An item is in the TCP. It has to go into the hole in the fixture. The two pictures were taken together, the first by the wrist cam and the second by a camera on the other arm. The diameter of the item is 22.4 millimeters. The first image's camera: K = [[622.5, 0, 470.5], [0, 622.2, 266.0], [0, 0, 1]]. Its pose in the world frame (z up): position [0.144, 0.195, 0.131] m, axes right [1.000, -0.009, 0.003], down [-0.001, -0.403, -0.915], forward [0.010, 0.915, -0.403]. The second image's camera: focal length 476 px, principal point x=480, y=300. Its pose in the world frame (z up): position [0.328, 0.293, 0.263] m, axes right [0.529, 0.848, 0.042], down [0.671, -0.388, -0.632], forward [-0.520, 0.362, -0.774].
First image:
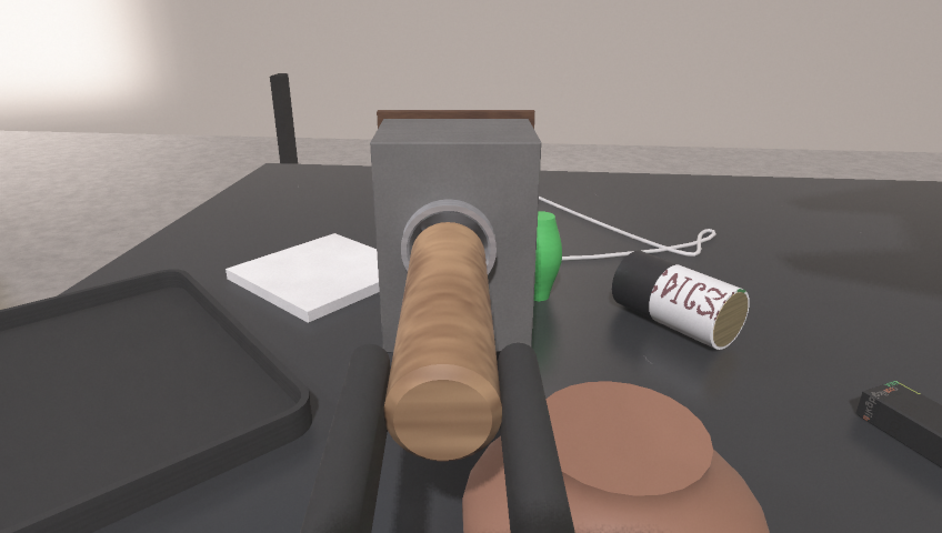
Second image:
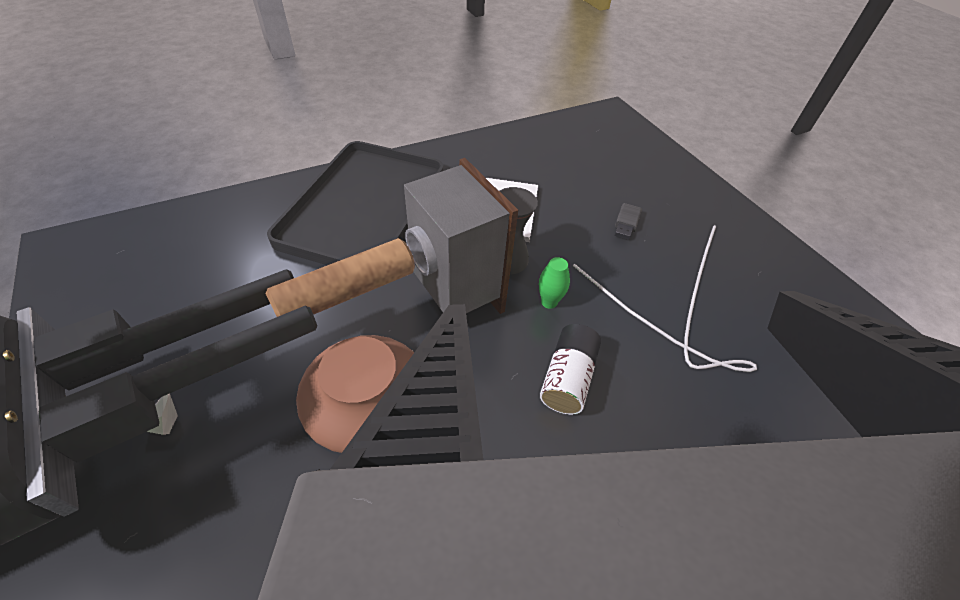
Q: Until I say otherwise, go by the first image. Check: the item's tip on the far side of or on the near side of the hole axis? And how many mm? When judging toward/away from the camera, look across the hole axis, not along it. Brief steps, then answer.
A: The first image: tip at x=448, y=254, hole at x=448, y=250
The second image: tip at x=407, y=255, hole at x=416, y=252
Let g be the gap along the axis, d the offset away from the first image's camera, and s the offset to the right in the first image
s ≈ -0.1 mm
In the first image it looks 1.2 mm out along the axis: 0.38 g + 0.93 d = 1.2
In the second image it looks 5.6 mm out along the axis: 0.96 g + 0.22 d - 0.19 s = 5.6
Solving: g = 6.1 mm, d = -1.2 mm
So: near side, 1.2 mm
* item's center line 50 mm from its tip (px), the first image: x=445, y=338
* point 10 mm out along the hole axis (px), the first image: x=448, y=263
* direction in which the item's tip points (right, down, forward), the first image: [-0.02, -0.40, 0.92]
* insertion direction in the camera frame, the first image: [-0.02, -0.40, 0.92]
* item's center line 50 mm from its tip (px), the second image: x=327, y=287
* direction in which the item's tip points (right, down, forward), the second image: [0.84, -0.40, 0.37]
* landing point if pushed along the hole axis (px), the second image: x=416, y=251
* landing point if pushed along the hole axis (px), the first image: x=448, y=247
